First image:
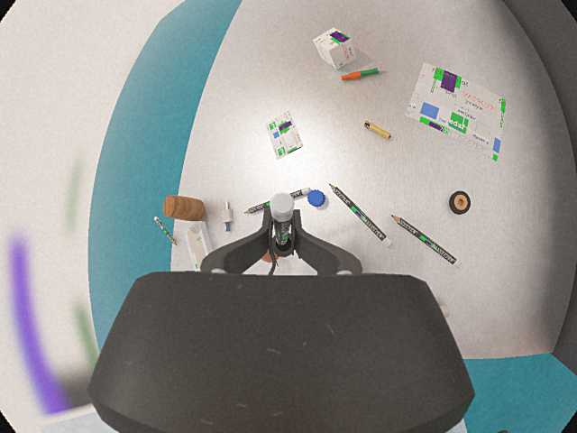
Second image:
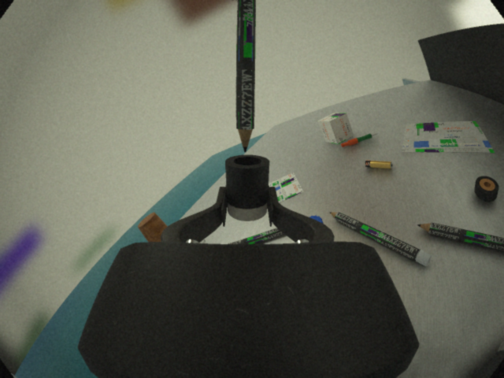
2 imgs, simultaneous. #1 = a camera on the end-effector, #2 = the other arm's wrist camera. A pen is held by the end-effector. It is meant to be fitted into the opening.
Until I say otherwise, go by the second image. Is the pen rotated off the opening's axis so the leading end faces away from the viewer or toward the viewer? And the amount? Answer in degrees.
0°
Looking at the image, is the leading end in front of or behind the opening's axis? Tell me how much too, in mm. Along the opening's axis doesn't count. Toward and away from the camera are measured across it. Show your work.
Leading end at [245, 152], opening at [247, 160]
Gap along the axis ≈ 4.4 mm
Pushed straight in, it lands at [245, 159]
Its miss has a component of 1.3 px away from the viewer
Scale that way ≈ 0.53 px/mm
Offset = 1.3 / 0.53 = 2.5 mm
So: 2.5 mm behind
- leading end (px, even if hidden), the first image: [281, 241]
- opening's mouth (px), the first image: [283, 243]
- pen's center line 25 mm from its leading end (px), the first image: [281, 238]
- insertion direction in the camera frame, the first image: [-0.03, 0.23, 0.97]
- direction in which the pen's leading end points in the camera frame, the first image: [-0.03, 0.23, 0.97]
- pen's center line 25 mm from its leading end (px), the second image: [245, 107]
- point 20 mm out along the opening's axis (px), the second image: [247, 125]
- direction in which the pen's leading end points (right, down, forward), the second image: [-0.01, 0.90, 0.44]
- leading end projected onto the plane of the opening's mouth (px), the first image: [281, 241]
